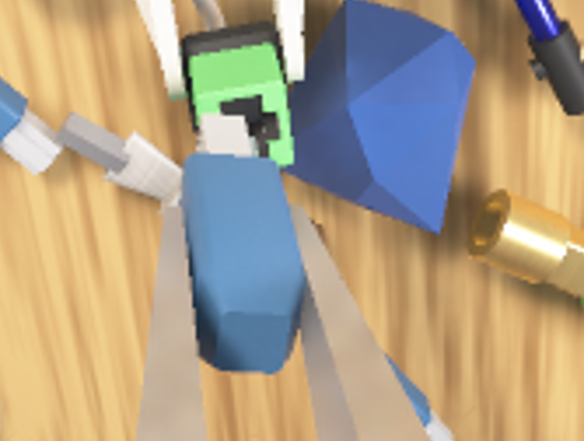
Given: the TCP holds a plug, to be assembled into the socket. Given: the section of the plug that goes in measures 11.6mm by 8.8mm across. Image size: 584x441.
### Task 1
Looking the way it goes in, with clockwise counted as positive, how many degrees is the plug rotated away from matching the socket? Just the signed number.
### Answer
+16
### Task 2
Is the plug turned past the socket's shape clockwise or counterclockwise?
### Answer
clockwise
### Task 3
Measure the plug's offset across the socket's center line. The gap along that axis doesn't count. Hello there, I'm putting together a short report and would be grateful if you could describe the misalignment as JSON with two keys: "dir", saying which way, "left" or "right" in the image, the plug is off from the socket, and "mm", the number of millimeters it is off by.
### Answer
{"dir": "left", "mm": 4.7}
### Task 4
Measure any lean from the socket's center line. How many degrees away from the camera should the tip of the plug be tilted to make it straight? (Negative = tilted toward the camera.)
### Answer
2°
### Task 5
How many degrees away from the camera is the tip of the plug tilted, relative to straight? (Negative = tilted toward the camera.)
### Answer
-2°
